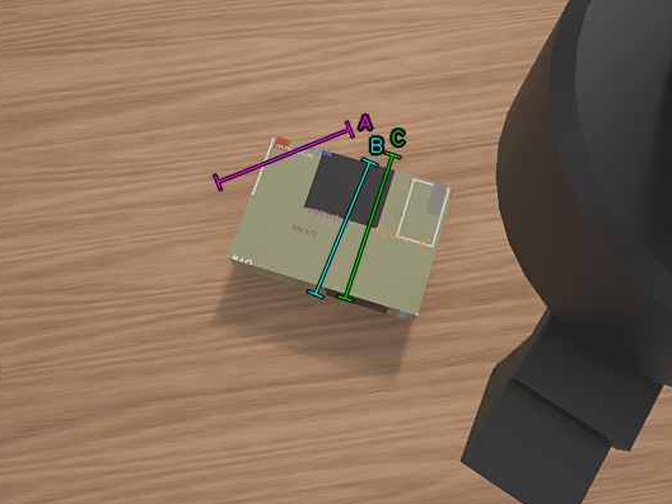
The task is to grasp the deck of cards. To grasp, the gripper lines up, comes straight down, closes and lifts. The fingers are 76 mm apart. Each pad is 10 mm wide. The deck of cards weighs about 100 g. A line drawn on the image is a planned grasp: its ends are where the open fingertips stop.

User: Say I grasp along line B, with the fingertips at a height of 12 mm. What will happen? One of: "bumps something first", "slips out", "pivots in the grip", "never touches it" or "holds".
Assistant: holds
